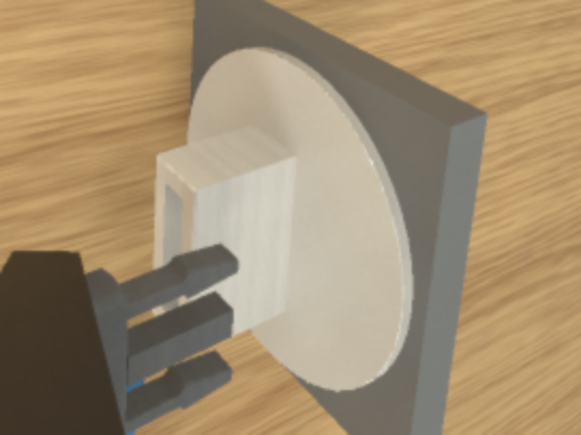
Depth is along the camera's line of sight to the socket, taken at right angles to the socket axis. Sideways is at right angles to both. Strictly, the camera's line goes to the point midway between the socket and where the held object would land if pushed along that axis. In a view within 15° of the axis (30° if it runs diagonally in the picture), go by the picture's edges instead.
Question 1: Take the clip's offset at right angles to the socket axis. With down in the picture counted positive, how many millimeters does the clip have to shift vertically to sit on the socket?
-11 mm

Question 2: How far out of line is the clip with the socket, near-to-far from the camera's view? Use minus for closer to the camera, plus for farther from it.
-13 mm

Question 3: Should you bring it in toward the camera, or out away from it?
Out away from it

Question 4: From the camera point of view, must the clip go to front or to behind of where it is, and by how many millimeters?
To behind, 13 mm
